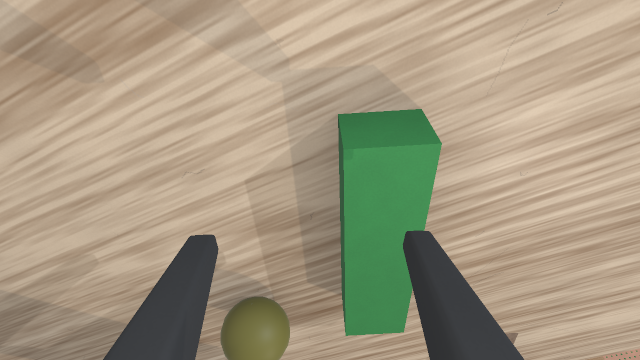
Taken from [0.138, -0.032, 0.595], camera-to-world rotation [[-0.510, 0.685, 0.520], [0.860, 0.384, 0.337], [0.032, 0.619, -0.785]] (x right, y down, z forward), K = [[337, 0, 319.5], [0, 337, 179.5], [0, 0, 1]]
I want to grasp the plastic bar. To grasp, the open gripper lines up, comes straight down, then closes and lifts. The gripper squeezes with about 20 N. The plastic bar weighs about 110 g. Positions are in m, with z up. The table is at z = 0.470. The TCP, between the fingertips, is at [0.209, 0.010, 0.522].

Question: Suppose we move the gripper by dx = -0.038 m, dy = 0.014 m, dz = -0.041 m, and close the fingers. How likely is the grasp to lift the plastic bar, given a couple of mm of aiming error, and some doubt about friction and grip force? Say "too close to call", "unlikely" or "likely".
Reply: unlikely

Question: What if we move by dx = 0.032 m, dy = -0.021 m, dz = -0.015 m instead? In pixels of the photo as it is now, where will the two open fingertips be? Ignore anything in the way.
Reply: [142, 245] and [299, 242]

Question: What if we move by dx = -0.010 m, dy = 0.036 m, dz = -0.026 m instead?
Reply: [325, 205] and [474, 202]

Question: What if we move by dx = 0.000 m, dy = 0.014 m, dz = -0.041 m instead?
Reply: [269, 179] and [408, 177]

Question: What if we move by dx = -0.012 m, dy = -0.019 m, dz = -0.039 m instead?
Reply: [199, 125] and [360, 123]

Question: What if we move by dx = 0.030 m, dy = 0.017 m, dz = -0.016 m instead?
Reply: [237, 269] and [380, 266]
